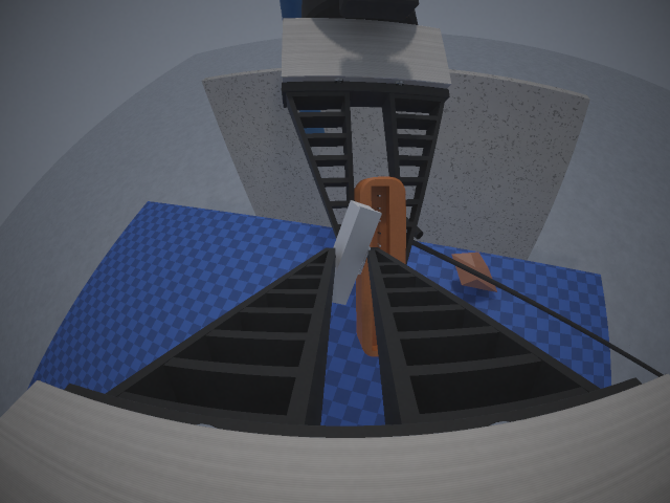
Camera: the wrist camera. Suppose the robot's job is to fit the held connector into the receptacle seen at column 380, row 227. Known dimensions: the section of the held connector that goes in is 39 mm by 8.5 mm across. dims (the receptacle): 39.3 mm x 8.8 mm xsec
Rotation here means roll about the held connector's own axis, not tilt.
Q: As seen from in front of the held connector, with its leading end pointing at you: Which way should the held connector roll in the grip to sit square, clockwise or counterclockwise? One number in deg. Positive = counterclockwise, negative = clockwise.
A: -22

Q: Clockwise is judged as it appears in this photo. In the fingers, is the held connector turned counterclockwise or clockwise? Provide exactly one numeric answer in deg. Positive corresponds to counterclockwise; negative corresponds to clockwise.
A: -22

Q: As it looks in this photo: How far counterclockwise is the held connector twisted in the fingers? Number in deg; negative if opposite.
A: -22

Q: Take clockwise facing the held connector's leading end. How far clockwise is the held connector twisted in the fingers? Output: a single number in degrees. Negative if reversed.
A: -22
